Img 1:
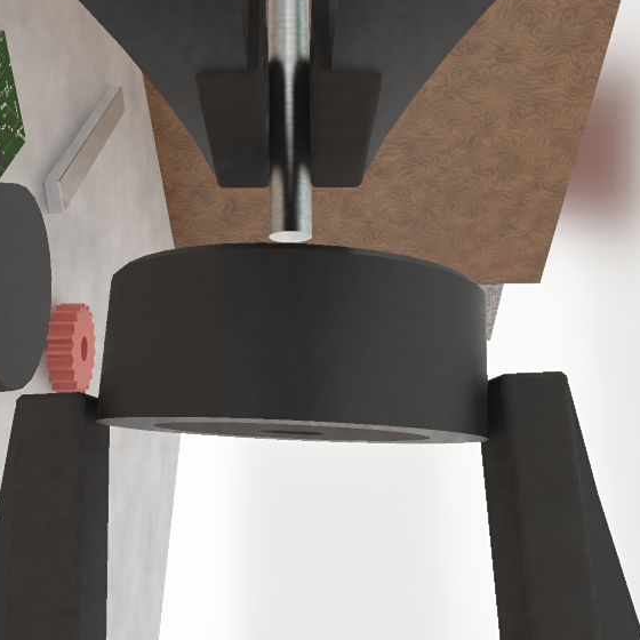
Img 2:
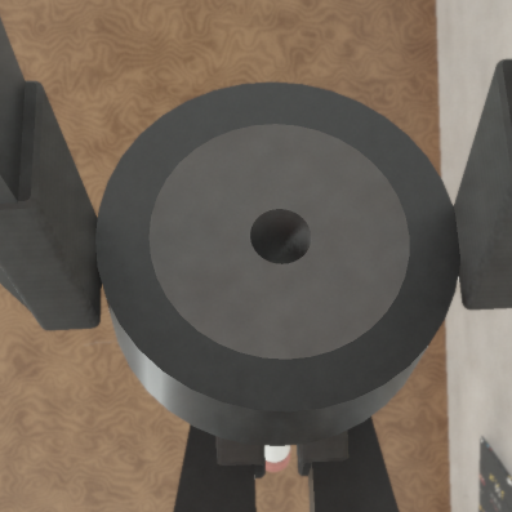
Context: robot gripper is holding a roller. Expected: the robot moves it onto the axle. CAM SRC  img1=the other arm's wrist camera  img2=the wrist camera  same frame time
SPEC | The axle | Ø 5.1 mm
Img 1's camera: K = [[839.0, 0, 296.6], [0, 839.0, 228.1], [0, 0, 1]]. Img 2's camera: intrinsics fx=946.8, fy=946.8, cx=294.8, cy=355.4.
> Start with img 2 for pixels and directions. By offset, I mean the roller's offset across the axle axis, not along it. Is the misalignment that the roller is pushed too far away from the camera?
No
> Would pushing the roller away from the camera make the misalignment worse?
No
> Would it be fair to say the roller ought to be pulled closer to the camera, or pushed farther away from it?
pushed
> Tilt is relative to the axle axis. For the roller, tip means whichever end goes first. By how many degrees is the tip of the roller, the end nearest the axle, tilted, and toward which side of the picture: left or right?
3° to the left
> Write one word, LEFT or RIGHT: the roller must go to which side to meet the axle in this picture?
RIGHT
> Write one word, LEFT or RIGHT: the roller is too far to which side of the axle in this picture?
LEFT
